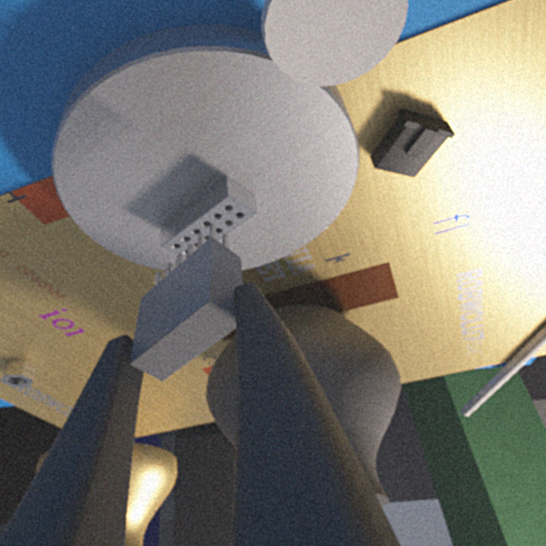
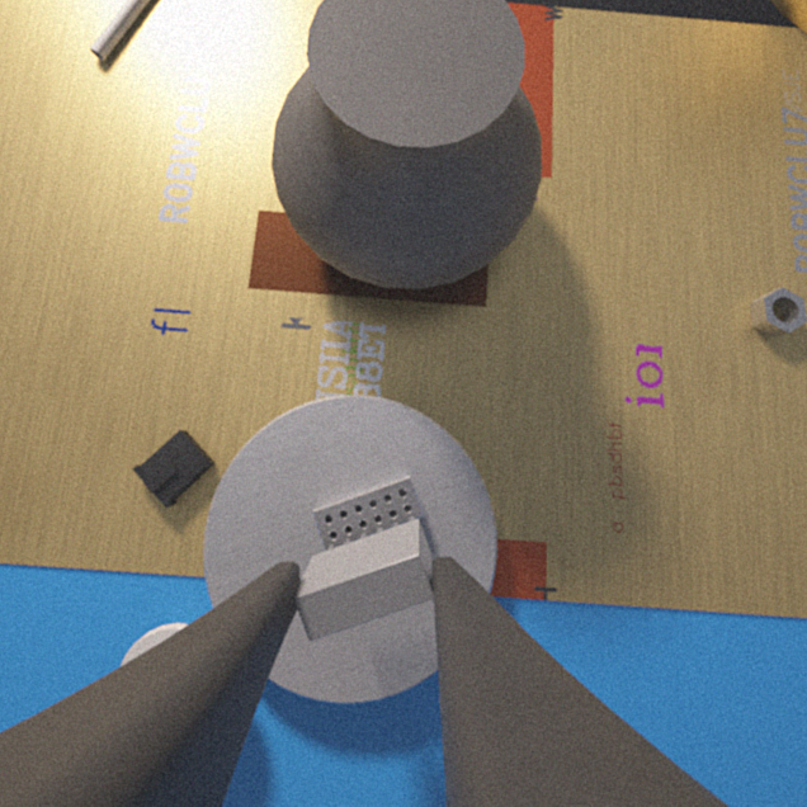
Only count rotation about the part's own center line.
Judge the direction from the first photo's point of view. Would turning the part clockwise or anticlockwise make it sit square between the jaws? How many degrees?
17° clockwise
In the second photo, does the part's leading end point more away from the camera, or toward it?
away
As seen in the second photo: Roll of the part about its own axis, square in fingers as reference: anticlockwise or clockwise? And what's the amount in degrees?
17° anticlockwise
